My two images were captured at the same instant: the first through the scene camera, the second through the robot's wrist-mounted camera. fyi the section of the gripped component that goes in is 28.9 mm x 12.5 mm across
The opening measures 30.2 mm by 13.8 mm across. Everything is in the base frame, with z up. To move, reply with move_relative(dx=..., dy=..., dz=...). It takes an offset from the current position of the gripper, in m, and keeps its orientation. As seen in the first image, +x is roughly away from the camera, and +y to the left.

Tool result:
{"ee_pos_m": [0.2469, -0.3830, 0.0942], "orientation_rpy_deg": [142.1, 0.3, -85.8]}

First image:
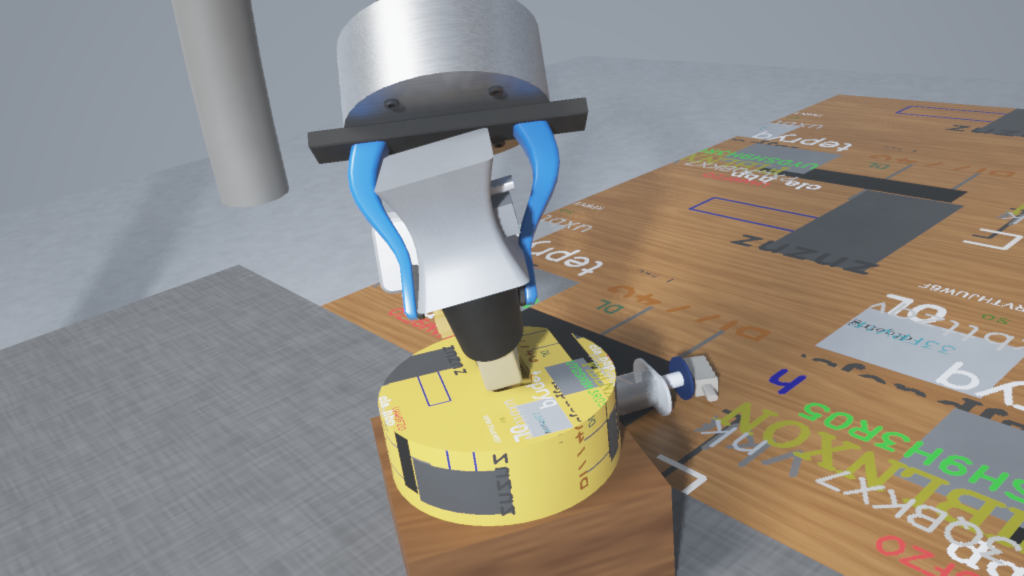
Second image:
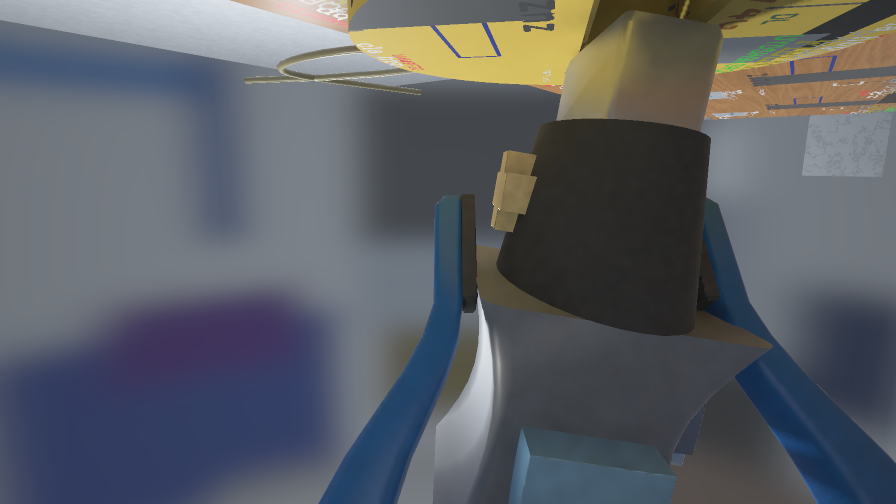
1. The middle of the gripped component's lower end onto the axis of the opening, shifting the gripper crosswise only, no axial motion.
move_relative(dx=0.0037, dy=0.0003, dz=0.0000)
